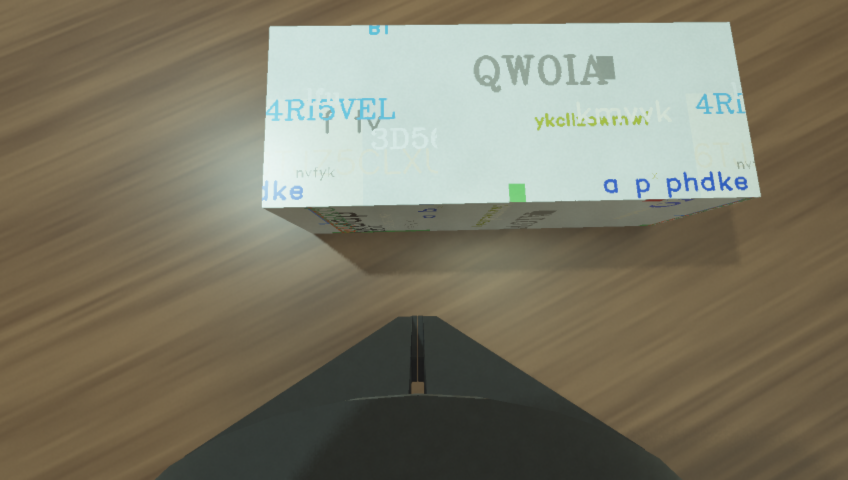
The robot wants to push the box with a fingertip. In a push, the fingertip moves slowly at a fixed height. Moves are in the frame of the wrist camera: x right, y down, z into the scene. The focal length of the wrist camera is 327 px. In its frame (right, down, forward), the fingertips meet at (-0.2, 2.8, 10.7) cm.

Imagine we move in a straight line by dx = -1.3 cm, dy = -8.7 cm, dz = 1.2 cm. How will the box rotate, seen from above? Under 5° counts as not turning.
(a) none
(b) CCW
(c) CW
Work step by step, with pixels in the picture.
The push goes from (417, 325) to (381, 77).
In the picture, it goes mostly up.
The center of mass is at (492, 142). Projected to the push's height, it's at (496, 133).
The push's line passes left of the center of mass.
Pushing up, left of the center of mass, turns it clockwise.
Answer: c

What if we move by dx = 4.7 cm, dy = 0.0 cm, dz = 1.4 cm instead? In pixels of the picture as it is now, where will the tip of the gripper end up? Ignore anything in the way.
(545, 315)

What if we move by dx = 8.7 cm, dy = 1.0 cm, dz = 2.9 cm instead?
(629, 331)

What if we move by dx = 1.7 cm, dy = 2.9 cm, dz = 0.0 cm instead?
(470, 414)

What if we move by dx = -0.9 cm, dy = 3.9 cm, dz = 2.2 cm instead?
(397, 410)

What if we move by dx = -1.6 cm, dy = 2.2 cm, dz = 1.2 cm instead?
(373, 378)

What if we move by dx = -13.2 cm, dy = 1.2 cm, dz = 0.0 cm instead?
(12, 361)
